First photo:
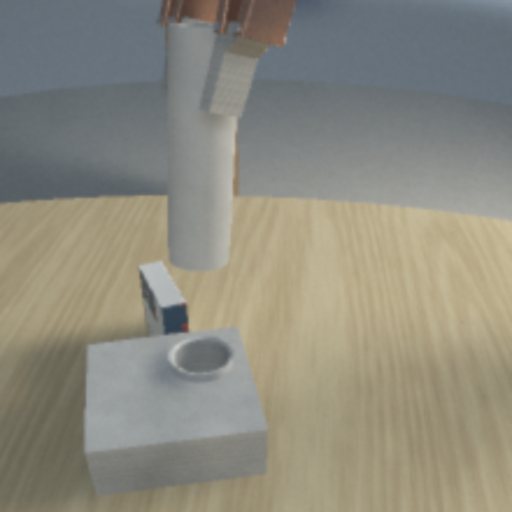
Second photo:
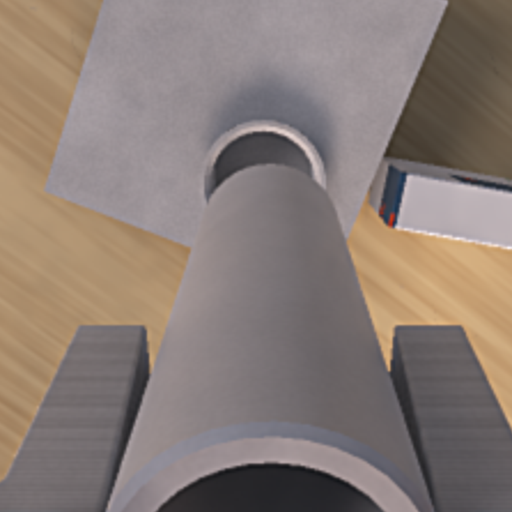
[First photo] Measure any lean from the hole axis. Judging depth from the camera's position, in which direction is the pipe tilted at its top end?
Away from the camera's position

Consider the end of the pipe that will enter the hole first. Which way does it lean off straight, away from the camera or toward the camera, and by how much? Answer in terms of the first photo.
Toward the camera, 2°

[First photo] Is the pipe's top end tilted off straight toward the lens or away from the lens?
Away from the lens, 2 degrees.

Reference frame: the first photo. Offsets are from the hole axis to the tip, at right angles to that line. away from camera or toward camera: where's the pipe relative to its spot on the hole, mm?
away from camera, 3.4 mm

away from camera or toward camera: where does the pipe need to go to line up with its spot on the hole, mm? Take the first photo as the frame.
toward camera, 3.4 mm

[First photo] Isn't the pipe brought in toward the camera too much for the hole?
No

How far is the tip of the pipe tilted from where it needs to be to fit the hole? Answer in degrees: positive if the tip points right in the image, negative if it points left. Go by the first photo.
-4°

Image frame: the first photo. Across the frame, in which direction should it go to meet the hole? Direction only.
left

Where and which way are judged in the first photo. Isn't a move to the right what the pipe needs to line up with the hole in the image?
No
